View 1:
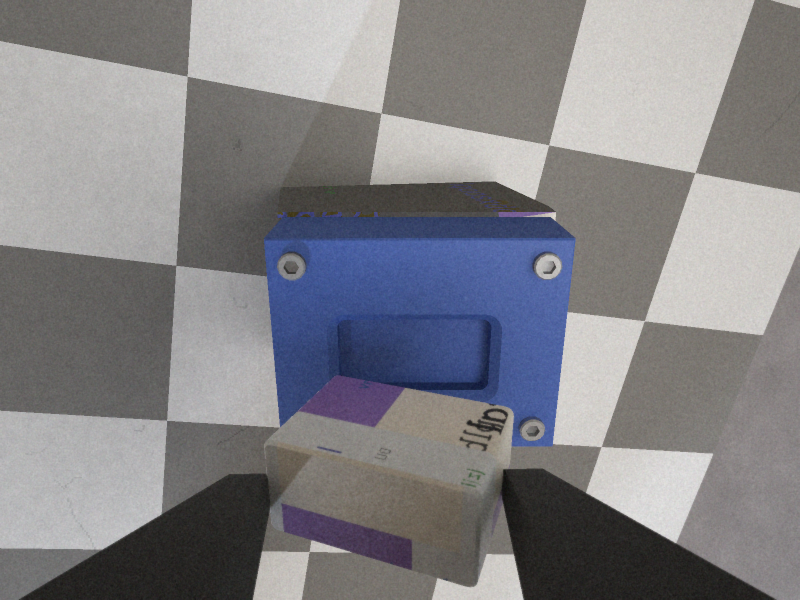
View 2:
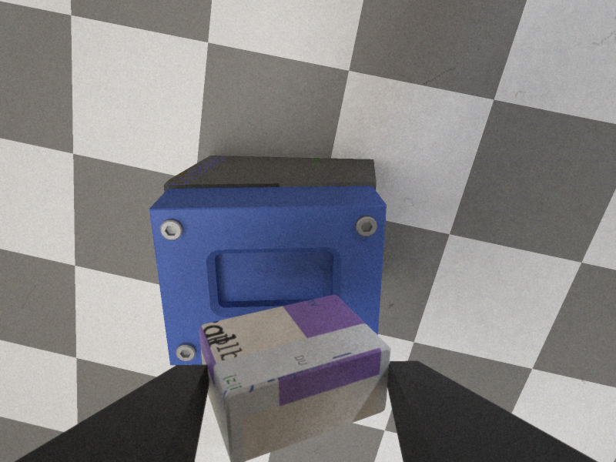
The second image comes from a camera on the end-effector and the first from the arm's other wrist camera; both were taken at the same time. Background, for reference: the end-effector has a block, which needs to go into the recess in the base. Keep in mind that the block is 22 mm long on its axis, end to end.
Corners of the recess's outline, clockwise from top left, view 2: x=213, y=256, x=334, y=253, x=333, y=308, x=217, y=311
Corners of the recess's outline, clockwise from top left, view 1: x=336, y=323, x=493, y=323, x=488, y=394, x=339, y=394
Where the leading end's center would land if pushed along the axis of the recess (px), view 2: x=275, y=282
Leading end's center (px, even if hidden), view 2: x=273, y=338
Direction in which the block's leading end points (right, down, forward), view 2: [-0.41, -0.33, 0.85]
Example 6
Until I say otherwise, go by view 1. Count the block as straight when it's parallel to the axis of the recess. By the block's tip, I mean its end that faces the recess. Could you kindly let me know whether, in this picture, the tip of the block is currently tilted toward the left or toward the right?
The tip is tilted toward the right.
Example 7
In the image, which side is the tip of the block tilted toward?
Right
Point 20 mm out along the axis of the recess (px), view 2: x=273, y=321
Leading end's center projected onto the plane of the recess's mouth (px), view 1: x=414, y=360
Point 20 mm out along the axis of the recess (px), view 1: x=417, y=408
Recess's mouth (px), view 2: x=275, y=283
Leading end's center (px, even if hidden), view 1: x=418, y=430
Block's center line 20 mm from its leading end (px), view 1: x=371, y=502
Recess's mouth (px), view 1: x=414, y=359
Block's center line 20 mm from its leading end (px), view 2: x=310, y=396
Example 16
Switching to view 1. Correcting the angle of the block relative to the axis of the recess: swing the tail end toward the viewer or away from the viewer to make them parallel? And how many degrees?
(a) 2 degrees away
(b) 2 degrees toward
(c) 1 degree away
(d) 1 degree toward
a
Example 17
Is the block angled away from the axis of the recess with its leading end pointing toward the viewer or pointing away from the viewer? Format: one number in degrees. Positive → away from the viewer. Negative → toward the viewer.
2
